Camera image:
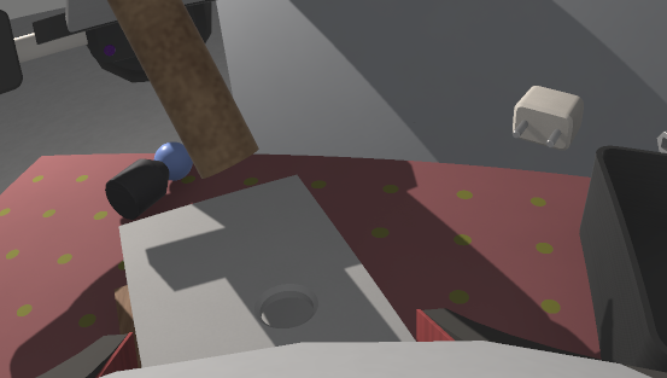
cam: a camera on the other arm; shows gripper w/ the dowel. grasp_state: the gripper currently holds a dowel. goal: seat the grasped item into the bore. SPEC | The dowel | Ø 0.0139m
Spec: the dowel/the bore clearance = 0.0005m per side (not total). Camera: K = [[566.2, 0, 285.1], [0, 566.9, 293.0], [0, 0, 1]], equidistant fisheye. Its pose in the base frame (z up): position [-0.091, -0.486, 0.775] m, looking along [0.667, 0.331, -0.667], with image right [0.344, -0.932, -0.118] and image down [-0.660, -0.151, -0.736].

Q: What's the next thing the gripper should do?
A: Swing the dowel's tail end 17.0° right and 21.5° towards the camera, pivoting on its tip. Move the dowel 7.1 mm right and 4.3 mm away from the camera. Then slide it straight in.

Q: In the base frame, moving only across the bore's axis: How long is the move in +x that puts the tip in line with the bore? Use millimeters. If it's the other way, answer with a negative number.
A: 7.2

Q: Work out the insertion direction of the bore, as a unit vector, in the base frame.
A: [0.00, 0.00, -1.00]

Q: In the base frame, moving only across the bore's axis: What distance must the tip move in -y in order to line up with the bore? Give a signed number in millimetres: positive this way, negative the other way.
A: 4.2

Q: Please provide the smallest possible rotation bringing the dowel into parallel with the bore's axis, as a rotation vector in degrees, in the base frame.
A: [25, -10, 0]

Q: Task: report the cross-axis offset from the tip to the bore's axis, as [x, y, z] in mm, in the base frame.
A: [7.2, -4.2, 0.0]
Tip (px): (230, 163)
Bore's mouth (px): (286, 305)
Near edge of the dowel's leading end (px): (226, 168)
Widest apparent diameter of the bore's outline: 54 px
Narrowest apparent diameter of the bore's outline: 37 px
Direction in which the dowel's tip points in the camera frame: [0.44, 0.83, 0.34]
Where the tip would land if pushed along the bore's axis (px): (262, 321)
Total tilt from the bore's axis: 27.1°
